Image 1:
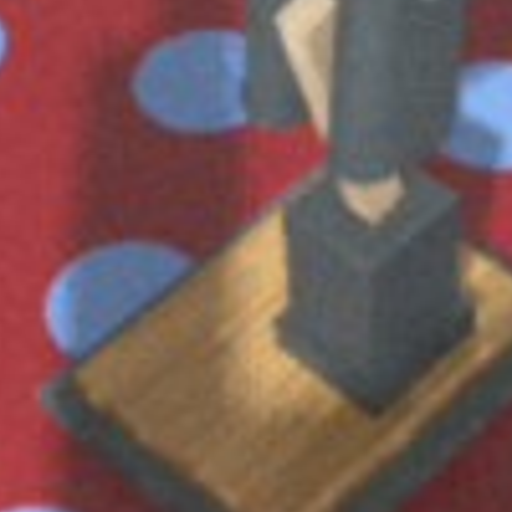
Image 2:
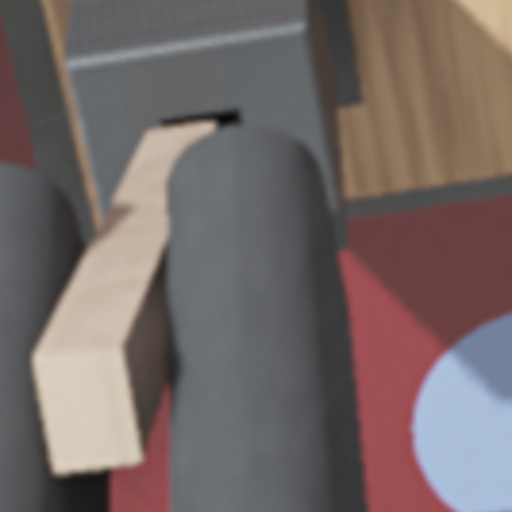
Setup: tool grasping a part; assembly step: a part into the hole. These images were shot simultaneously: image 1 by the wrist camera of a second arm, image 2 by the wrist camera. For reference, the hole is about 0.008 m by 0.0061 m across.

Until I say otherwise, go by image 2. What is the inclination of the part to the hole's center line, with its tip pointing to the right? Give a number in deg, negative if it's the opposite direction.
+6
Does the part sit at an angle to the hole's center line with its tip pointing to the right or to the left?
right
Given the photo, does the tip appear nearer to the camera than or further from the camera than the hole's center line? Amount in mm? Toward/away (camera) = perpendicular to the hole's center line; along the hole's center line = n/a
0.2 mm further
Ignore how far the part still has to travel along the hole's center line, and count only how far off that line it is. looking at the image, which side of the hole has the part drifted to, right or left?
left
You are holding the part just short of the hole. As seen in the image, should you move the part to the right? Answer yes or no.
Yes
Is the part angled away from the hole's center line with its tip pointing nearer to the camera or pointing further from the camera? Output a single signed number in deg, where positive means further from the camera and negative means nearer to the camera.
+15
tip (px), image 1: (376, 199)
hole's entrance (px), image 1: (369, 200)
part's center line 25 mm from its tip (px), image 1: (346, 117)
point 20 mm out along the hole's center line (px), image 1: (365, 108)
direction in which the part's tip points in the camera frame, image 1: [0.24, 0.58, 0.78]
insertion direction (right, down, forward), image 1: [0.08, 0.77, 0.63]
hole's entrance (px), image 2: (209, 160)
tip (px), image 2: (189, 170)
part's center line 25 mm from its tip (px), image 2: (148, 266)
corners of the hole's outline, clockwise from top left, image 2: (160, 121), (239, 109), (257, 198), (179, 210)
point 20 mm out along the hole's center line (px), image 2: (207, 304)
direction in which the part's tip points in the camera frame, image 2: [0.13, -0.21, 0.97]
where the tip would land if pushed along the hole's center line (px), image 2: (189, 162)
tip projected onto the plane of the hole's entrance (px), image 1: (376, 205)
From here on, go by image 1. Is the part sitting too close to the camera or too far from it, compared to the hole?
Too close
